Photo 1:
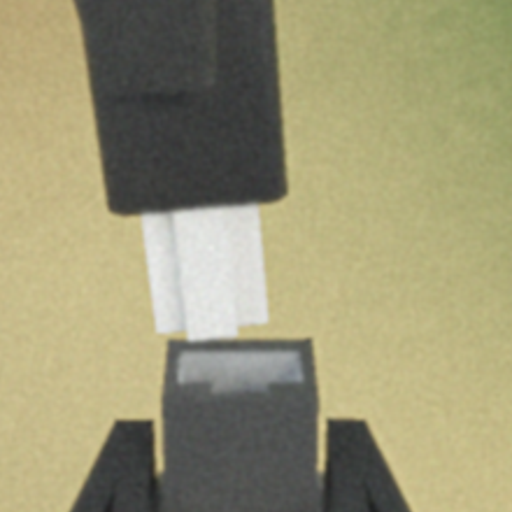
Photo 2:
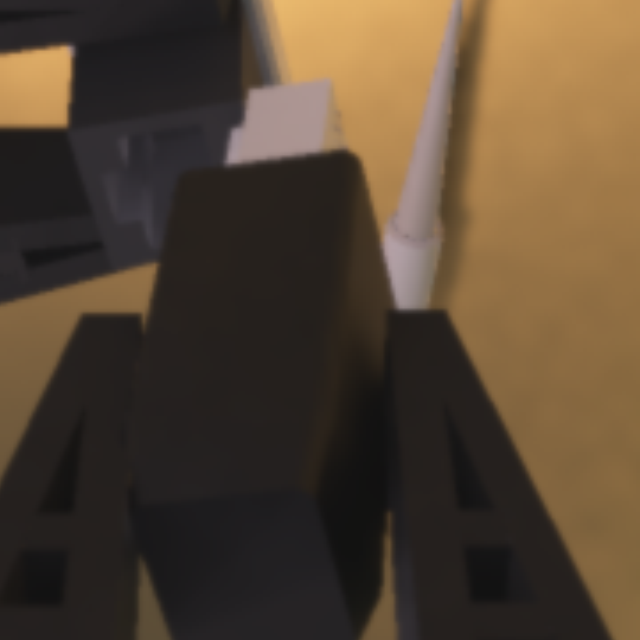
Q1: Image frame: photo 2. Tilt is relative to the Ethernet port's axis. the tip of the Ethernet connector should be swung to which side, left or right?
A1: left
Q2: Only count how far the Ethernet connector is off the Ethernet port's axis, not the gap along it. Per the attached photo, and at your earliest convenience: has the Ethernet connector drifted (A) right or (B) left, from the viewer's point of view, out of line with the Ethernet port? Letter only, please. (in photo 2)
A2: A
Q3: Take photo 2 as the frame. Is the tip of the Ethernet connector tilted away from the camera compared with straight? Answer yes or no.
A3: yes
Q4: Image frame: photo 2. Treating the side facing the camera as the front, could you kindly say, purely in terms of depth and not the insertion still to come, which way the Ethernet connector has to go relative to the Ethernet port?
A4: Toward the back
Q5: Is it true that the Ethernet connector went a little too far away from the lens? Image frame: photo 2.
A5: No
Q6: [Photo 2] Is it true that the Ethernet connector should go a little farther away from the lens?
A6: Yes
